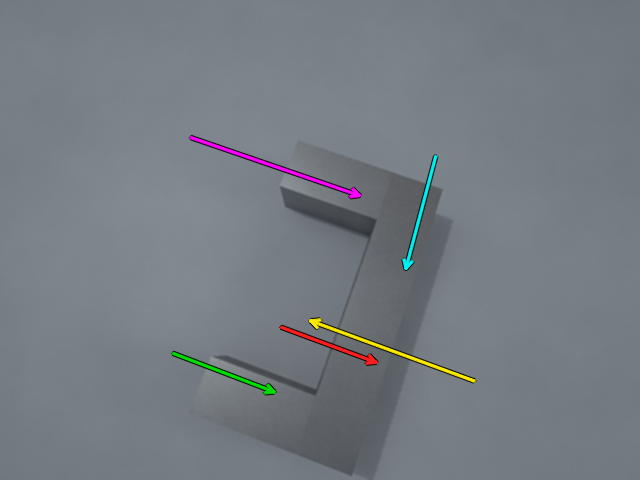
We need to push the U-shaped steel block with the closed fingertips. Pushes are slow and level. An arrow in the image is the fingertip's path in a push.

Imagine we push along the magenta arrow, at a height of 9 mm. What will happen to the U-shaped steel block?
It slides, and turns clockwise by about 25° (seen from above).
